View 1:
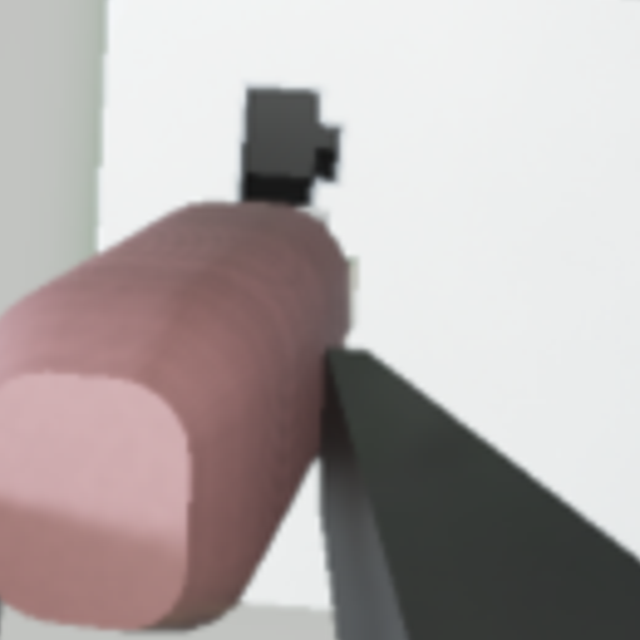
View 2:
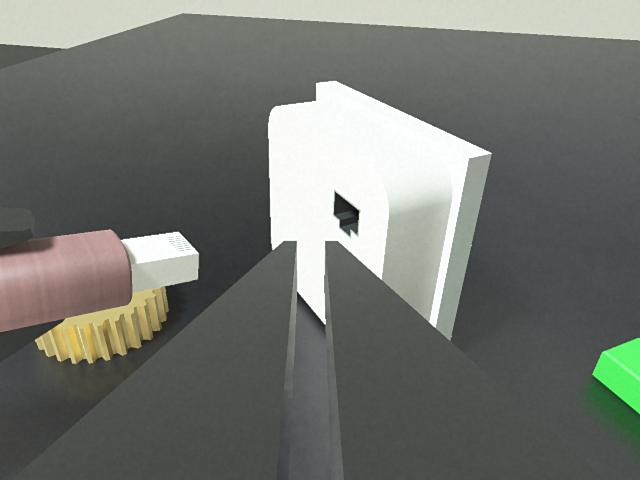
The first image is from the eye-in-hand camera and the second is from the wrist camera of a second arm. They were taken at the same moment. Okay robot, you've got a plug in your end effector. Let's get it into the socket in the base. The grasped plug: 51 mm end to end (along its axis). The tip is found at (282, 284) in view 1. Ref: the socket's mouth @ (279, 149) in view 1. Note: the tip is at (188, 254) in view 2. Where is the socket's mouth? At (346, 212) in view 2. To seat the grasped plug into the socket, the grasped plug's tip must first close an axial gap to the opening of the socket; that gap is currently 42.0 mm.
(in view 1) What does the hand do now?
Tilt the plug's back end 8 deg right and 6 deg down in the image, pivoting on its tip. Twist it 3 deg clockwise, as seen from its back end. Move the plug 1 mm left and 1 mm up in the image. Then slide it straight in.
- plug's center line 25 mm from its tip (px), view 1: (208, 365)
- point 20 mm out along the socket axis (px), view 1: (273, 199)
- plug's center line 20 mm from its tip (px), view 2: (96, 270)
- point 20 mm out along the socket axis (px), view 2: (276, 229)
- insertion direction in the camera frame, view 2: [0.87, -0.23, 0.43]
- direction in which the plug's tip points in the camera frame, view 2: [0.81, -0.14, 0.57]
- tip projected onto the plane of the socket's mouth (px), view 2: (344, 216)
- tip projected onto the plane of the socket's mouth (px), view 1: (293, 157)
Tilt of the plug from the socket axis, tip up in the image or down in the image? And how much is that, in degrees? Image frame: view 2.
4 deg down
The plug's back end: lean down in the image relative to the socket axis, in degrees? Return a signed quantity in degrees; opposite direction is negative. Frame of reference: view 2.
-4
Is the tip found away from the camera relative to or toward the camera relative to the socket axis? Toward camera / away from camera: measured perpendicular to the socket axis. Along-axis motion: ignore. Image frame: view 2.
away
